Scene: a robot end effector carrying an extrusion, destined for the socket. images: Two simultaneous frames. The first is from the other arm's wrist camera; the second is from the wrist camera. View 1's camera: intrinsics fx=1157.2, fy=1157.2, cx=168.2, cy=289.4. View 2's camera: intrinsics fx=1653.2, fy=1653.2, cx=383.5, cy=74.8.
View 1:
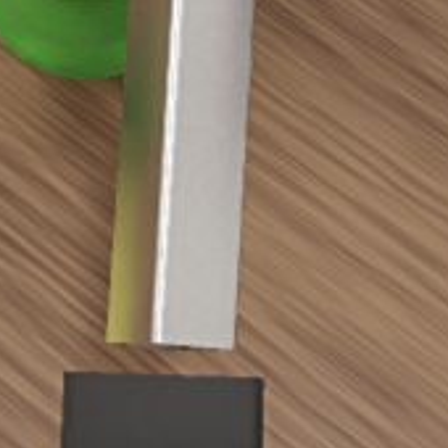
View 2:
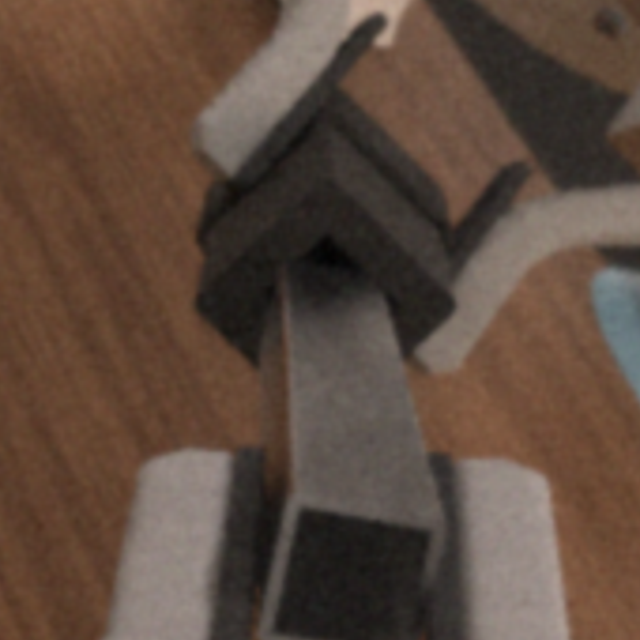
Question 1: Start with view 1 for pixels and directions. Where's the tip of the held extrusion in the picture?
(169, 346)
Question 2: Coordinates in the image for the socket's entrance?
(163, 383)
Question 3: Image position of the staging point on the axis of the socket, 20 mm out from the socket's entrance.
(169, 193)
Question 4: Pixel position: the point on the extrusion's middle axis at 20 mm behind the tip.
(181, 155)
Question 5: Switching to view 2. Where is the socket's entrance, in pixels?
(325, 305)
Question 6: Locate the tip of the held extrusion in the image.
(320, 316)
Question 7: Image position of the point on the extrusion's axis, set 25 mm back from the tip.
(331, 403)
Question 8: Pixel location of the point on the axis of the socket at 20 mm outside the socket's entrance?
(325, 386)
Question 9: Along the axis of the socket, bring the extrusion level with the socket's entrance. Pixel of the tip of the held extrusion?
(320, 303)
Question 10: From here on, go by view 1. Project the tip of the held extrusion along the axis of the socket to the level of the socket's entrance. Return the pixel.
(168, 383)
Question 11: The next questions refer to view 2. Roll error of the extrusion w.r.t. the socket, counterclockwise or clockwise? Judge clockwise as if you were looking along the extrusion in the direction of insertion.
counterclockwise
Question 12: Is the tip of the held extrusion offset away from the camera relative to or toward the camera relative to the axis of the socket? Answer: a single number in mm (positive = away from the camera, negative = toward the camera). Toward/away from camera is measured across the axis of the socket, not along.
-0.3
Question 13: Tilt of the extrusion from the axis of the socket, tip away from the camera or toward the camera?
away
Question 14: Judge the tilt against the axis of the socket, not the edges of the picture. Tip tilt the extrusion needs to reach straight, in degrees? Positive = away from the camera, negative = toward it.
-4.5°
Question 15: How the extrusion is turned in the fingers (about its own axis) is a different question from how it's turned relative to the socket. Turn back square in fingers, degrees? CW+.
-10.5°
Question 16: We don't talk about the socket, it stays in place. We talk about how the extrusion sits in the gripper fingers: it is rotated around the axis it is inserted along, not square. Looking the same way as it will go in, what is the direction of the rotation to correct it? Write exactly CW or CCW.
CCW
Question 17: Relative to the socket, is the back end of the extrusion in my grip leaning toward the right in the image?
Yes
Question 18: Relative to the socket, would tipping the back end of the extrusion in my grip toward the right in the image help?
No
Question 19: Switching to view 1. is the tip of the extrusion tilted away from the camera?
yes
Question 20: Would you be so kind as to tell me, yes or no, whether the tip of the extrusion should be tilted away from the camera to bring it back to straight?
No
